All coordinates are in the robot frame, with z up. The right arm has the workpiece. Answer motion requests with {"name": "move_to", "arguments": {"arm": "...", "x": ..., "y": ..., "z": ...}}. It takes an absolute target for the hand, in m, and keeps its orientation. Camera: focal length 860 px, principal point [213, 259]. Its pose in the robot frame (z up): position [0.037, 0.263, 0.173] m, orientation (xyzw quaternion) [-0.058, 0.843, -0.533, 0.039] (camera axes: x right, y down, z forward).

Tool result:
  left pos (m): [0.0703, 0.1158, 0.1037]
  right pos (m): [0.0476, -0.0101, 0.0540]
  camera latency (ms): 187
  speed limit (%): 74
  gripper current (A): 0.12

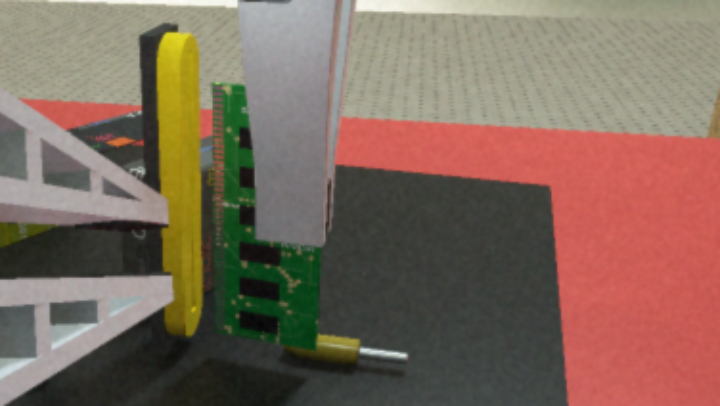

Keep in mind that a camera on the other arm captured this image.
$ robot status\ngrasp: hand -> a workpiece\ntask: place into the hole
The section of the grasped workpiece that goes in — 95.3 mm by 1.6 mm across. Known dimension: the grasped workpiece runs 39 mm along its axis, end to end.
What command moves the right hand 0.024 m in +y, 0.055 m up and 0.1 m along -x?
{"name": "move_to", "arguments": {"arm": "right", "x": -0.0524, "y": 0.0139, "z": 0.1090}}
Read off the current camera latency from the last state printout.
187 ms
